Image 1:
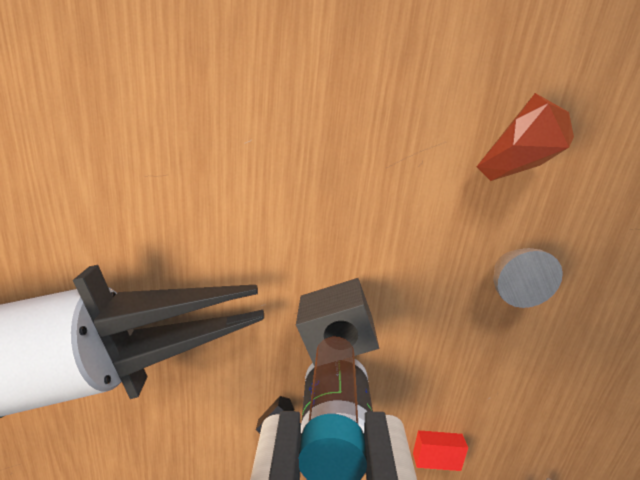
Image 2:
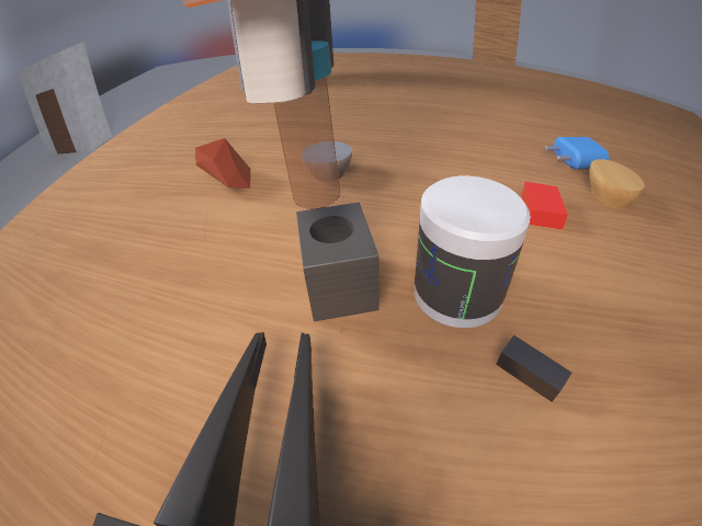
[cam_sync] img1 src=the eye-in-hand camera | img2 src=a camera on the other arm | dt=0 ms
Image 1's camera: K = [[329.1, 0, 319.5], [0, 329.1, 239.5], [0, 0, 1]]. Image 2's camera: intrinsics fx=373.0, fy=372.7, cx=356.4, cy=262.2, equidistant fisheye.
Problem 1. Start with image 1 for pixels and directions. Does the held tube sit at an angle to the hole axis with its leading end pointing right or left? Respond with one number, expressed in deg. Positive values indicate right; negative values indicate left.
2
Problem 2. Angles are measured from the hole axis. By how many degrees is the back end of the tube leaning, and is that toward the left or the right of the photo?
2°, toward the left.
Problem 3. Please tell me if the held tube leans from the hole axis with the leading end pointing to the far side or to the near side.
far side
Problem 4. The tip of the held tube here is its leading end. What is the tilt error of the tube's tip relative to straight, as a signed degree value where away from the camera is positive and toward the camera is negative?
+2°
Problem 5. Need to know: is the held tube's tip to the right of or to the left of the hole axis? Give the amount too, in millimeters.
left, 3.5 mm
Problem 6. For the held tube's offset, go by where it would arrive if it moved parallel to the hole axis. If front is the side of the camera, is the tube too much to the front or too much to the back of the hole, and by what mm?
Too much to the front, 4.1 mm.
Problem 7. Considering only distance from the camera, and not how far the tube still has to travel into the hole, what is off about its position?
It is too close to the camera
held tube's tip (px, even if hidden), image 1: (335, 351)
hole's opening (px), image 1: (340, 335)
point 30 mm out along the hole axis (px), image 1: (342, 371)
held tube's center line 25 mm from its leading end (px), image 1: (334, 385)
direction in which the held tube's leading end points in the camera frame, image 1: [0.06, -0.30, 0.95]
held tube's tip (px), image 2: (317, 196)
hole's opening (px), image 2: (331, 228)
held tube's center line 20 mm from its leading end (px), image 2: (310, 154)
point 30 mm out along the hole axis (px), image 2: (325, 171)
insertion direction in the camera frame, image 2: [0.04, 0.73, 0.68]
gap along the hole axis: 20.0 mm
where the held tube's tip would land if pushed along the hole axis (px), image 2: (321, 233)
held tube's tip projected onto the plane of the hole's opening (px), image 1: (334, 329)
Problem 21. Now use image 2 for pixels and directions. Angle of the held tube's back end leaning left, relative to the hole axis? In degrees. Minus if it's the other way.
2
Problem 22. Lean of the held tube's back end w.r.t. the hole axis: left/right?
left
